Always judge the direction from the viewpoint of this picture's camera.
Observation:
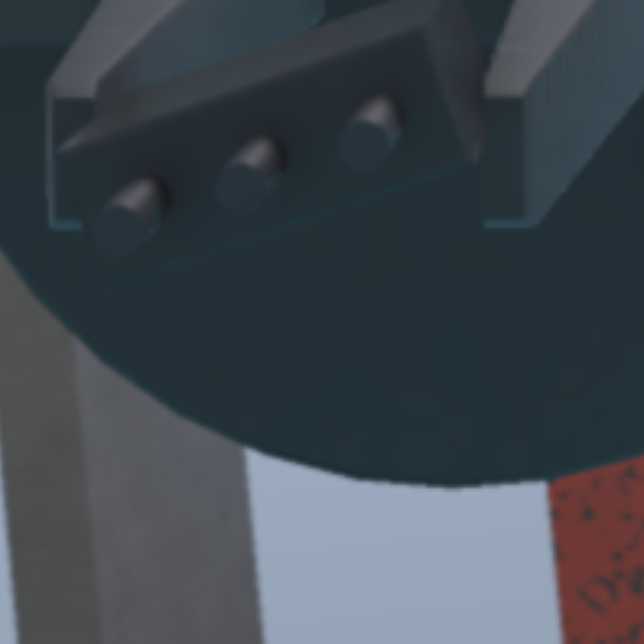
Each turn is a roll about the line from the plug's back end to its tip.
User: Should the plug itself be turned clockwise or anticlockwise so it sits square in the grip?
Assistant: clockwise
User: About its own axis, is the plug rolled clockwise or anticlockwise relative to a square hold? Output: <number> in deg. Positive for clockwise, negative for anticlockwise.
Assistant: -19
